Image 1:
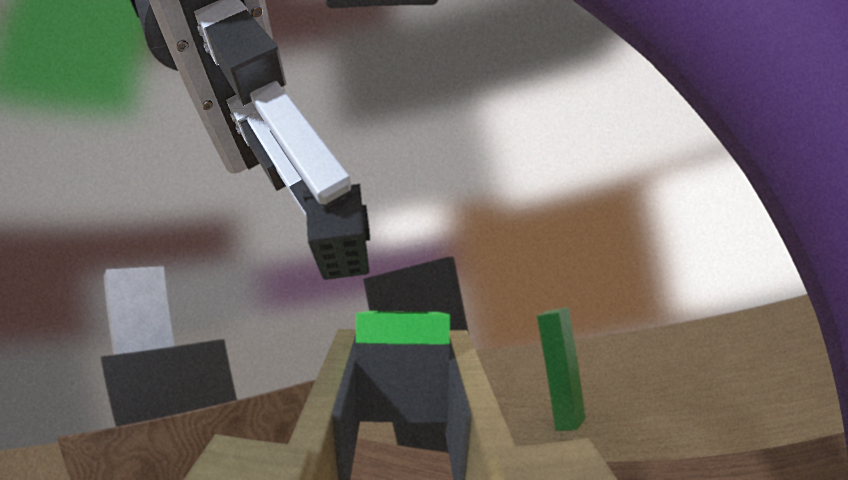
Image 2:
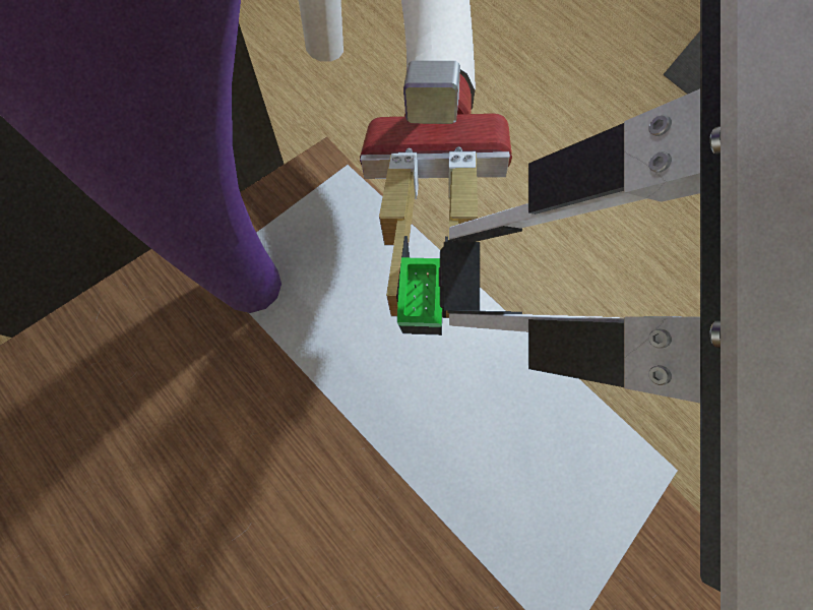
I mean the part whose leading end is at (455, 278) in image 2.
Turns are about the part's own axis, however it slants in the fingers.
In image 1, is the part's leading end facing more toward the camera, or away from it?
toward
